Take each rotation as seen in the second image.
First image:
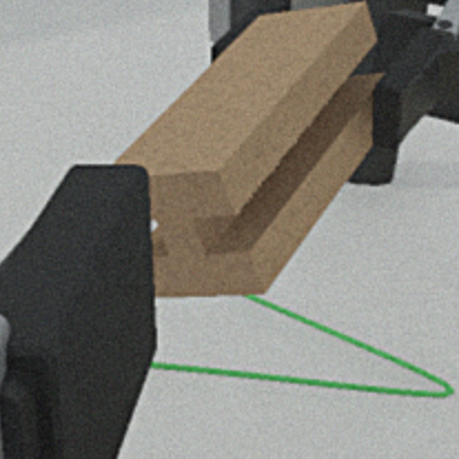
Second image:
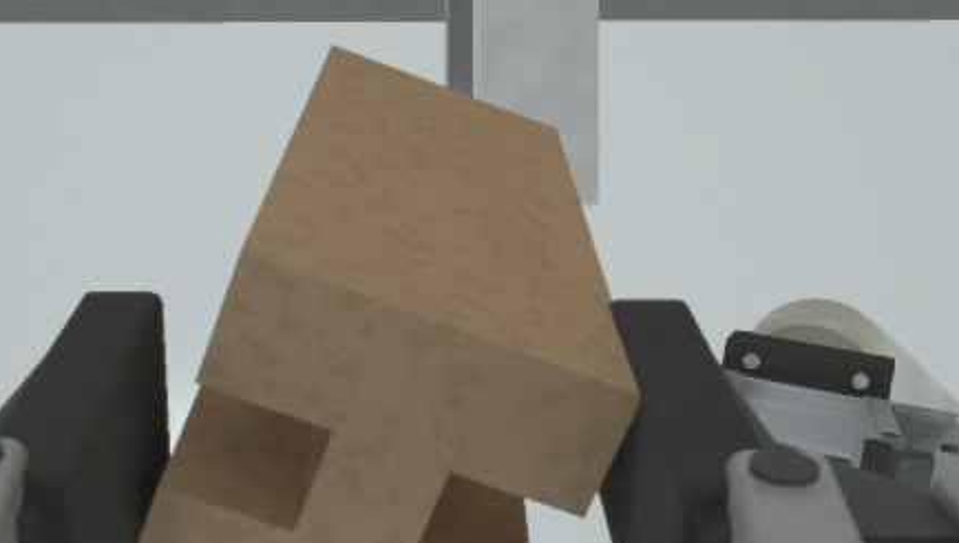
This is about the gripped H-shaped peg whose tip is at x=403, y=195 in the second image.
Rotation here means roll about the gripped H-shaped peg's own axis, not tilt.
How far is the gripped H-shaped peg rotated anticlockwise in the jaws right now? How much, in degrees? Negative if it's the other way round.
-19.7

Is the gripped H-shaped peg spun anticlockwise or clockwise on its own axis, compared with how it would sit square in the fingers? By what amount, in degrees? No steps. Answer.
19.7° clockwise
